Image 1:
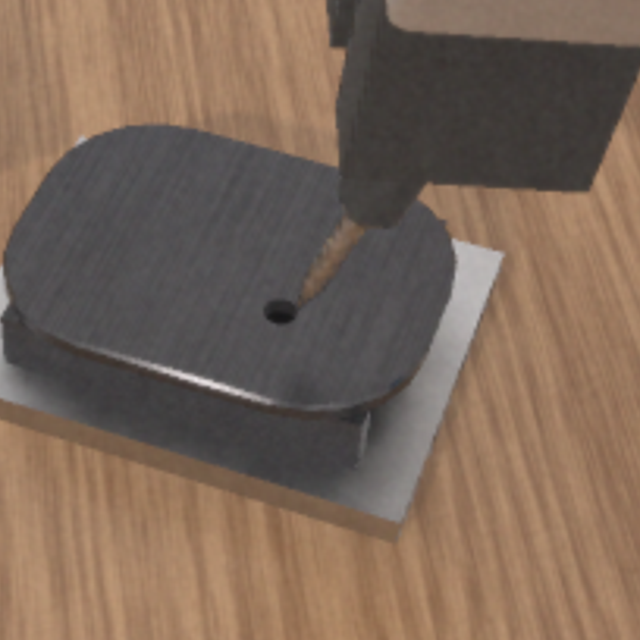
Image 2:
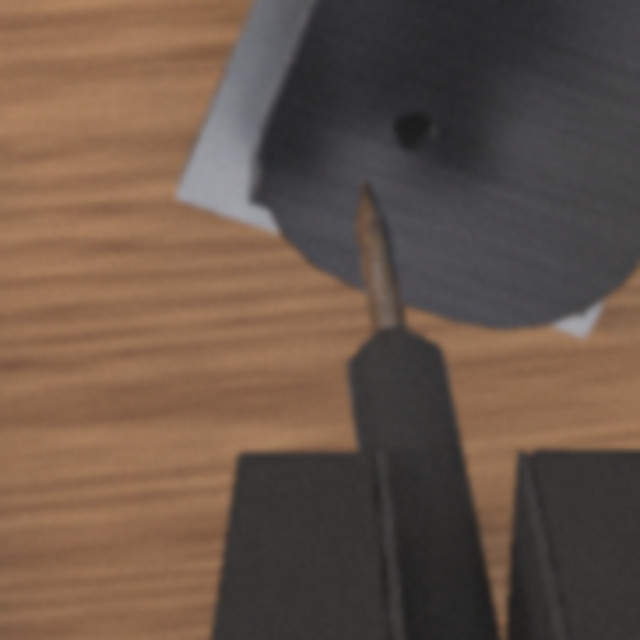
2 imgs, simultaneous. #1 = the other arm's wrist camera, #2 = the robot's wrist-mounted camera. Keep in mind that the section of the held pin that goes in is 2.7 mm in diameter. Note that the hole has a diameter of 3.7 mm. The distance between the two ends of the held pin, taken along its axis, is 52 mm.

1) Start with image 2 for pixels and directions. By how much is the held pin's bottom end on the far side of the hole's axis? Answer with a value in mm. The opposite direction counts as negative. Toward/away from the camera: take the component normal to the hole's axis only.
+0.4
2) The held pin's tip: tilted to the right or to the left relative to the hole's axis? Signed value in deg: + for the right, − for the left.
-2
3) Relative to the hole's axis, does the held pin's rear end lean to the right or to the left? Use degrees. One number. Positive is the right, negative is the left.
+2
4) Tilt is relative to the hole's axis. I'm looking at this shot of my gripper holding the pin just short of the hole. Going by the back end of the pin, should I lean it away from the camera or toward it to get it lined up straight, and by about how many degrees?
Toward the camera, 24°
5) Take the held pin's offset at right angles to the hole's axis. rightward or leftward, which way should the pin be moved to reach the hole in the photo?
rightward
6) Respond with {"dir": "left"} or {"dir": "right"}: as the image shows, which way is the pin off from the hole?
{"dir": "left"}
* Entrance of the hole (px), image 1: (280, 311)
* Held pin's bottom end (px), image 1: (296, 308)
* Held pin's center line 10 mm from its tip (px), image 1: (343, 239)
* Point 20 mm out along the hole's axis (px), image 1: (293, 172)
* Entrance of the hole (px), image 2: (414, 131)
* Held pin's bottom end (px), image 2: (364, 180)
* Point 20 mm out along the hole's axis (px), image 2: (442, 281)
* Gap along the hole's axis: 5.4 mm
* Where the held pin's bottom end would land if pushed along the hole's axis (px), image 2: (359, 144)
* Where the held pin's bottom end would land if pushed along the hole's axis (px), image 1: (293, 343)
